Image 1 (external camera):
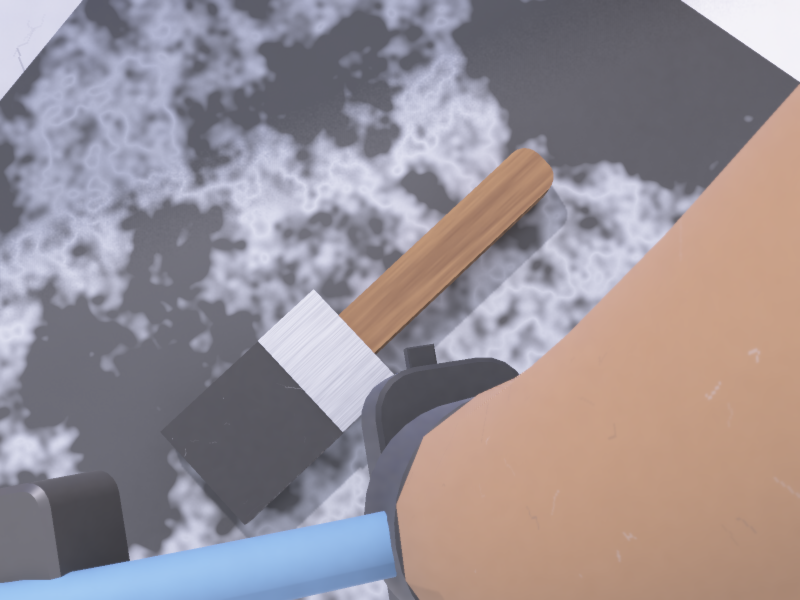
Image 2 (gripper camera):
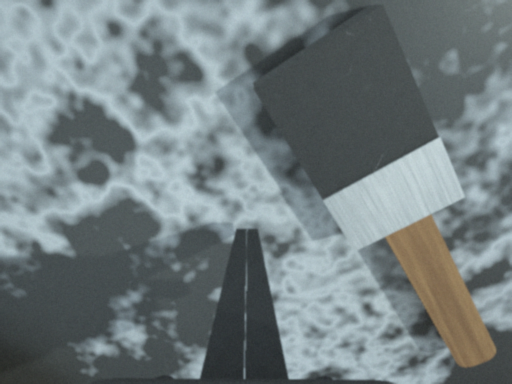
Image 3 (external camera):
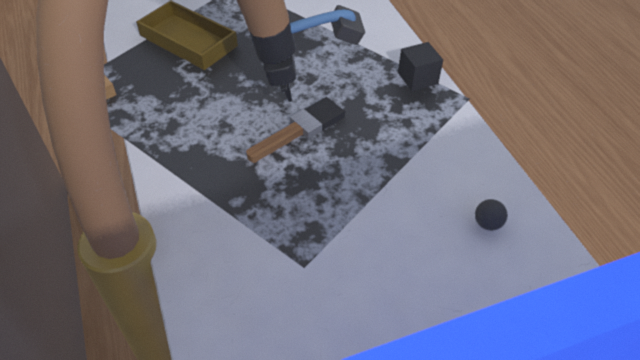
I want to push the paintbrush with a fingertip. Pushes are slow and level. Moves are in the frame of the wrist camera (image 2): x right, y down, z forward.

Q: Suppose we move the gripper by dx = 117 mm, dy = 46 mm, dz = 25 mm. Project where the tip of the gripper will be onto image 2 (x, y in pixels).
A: (507, 328)

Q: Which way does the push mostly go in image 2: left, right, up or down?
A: right

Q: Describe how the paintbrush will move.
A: It slides, and turns counterclockwise by about 15° (seen from above).
